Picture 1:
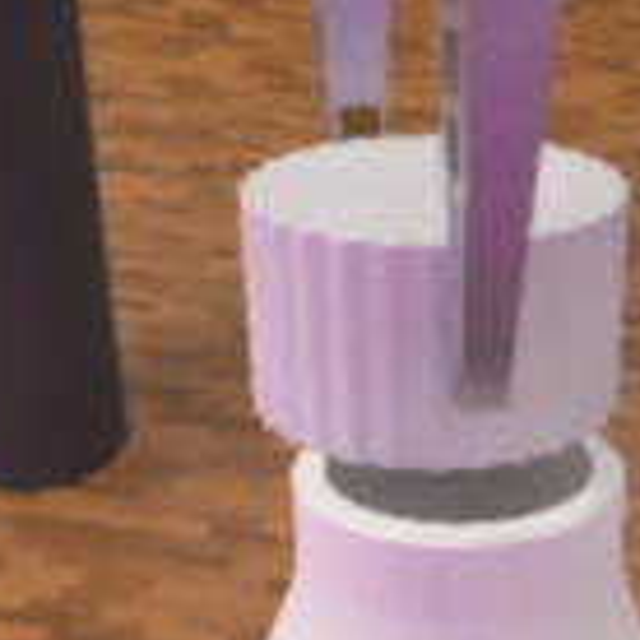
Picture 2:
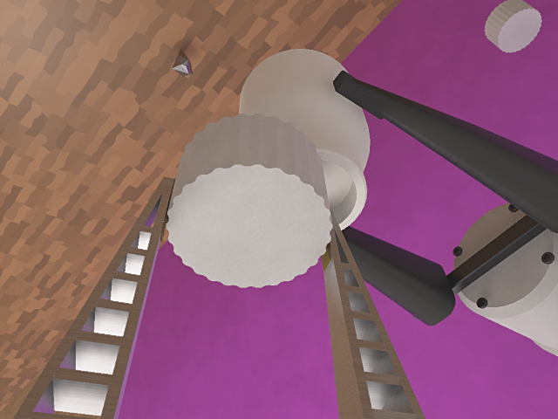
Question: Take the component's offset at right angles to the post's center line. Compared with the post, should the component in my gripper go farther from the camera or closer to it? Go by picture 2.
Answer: It should go farther from the camera.
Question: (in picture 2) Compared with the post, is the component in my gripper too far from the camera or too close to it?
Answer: It's too close to the camera.
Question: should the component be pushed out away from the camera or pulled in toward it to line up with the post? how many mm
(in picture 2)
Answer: pushed out away from the camera, 9.4 mm
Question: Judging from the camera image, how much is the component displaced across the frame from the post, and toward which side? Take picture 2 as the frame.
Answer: 17.3 mm toward the left
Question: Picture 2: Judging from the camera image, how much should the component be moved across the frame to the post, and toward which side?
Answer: 17.3 mm toward the right
